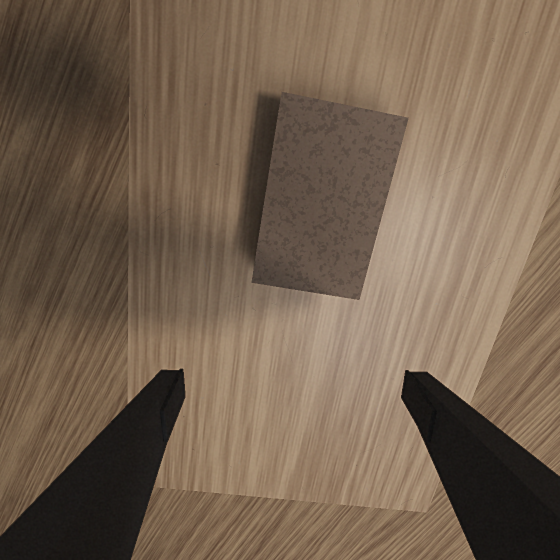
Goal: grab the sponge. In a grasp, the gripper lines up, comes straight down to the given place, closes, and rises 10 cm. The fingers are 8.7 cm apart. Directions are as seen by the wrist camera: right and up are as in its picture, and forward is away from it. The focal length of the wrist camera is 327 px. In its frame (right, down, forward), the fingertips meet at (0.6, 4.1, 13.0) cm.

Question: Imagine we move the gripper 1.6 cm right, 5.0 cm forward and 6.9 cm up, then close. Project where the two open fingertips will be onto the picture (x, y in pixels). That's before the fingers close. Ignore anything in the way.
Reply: (239, 227) and (396, 230)

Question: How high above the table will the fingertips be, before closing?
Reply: 0.8 cm

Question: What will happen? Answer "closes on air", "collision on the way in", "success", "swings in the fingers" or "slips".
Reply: success

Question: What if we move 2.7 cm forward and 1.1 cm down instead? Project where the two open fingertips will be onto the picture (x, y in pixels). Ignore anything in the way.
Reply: (201, 387) and (381, 388)

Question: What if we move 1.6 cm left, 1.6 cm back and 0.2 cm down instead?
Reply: (124, 402) and (373, 403)

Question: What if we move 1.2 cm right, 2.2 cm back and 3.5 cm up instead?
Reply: (200, 298) and (462, 301)

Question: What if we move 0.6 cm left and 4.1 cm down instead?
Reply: (169, 484) and (387, 484)

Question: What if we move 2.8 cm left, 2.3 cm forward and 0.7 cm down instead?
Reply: (140, 382) and (326, 383)

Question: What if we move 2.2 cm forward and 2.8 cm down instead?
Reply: (198, 428) and (385, 428)

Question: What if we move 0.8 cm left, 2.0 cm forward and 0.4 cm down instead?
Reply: (179, 377) and (368, 378)

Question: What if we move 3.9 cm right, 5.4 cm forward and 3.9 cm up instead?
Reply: (281, 282) and (435, 284)
